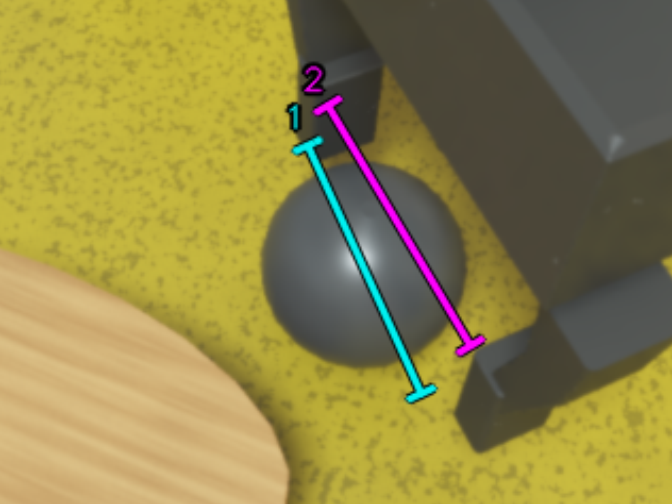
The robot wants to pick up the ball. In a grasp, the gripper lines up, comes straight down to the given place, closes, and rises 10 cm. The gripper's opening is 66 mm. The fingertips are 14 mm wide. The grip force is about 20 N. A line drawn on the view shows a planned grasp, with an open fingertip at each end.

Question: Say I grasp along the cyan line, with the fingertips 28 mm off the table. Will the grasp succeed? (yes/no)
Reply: yes
